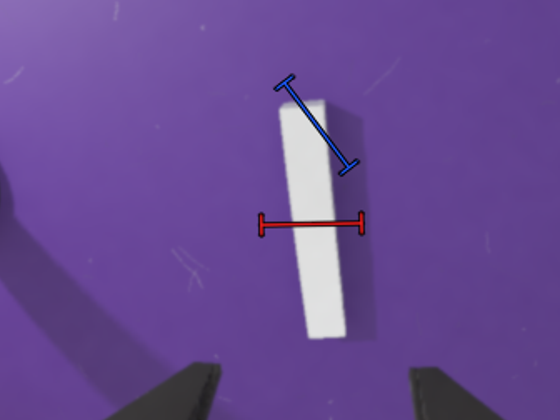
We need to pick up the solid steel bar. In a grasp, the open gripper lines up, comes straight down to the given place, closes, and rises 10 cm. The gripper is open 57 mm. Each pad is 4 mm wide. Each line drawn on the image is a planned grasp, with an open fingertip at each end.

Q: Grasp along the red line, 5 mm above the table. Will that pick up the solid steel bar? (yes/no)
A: yes
